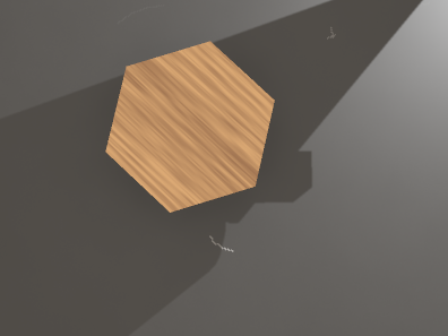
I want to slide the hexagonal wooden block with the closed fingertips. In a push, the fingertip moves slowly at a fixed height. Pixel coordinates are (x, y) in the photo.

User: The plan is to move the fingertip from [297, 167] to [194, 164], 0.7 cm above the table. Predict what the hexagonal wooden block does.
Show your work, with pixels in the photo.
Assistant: In the photo, it goes mostly left.
The center of mass is at [191, 128].
The push's line passes below the center of mass.
Pushing left, below the center of mass, turns it clockwise.
Answer: It slides, and turns clockwise by about 25° (seen from above).
